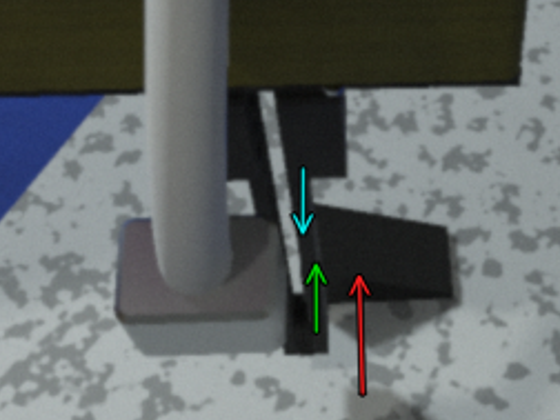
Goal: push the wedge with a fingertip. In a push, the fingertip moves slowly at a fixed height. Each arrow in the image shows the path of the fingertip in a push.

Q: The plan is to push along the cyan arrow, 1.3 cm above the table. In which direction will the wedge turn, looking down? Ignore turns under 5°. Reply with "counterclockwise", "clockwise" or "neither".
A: counterclockwise
